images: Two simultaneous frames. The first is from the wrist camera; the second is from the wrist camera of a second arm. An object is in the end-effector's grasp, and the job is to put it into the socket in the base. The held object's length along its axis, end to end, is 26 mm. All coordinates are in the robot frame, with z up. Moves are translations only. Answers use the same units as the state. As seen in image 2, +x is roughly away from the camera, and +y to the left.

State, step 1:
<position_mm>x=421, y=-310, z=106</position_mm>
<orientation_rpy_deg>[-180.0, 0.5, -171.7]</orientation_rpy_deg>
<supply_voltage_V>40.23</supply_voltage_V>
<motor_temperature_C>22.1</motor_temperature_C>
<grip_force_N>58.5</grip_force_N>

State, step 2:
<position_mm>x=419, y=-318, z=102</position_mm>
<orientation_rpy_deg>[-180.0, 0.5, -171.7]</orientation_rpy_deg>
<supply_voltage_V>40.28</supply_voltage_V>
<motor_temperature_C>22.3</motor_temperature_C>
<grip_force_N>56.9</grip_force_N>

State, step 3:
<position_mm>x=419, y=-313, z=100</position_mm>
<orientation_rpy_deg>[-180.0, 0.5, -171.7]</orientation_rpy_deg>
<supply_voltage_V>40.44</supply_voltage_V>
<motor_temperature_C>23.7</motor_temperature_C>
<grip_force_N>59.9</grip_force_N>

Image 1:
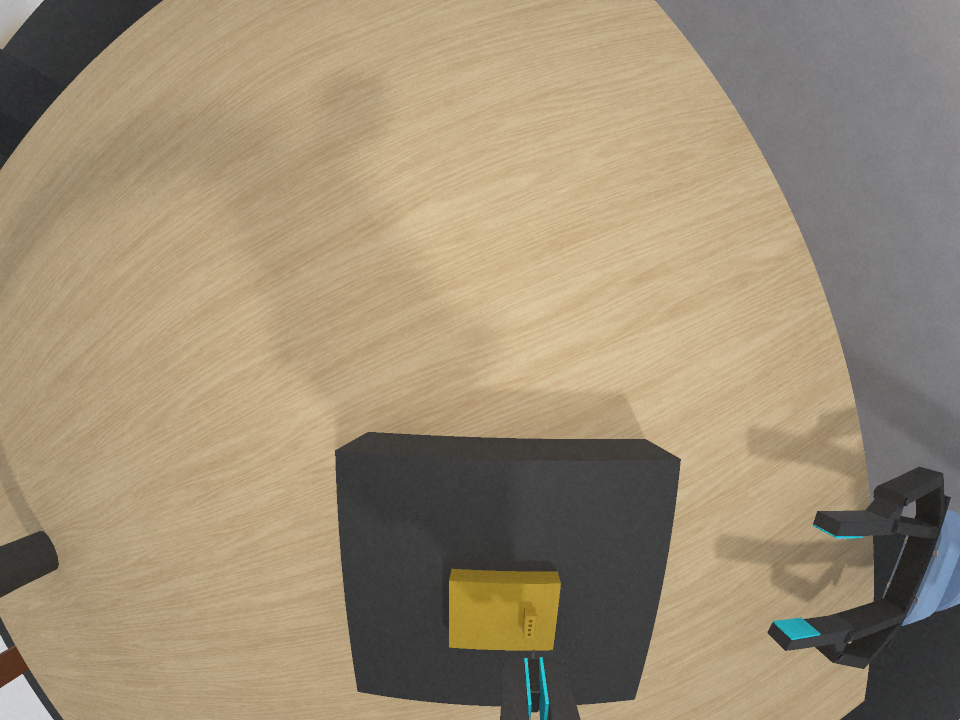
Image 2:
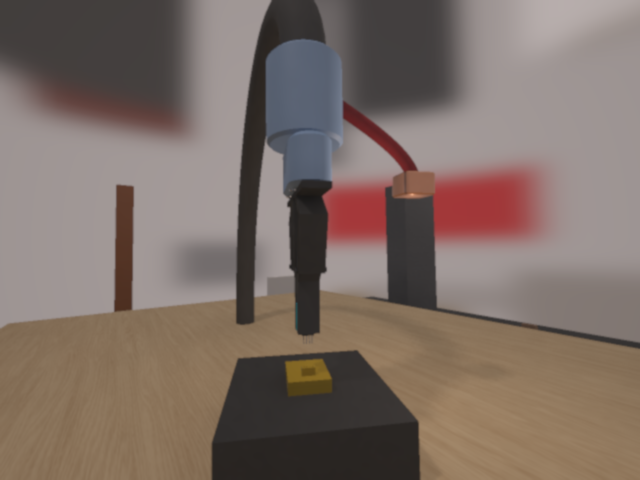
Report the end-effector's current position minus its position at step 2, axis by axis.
x=0, y=5, z=-2
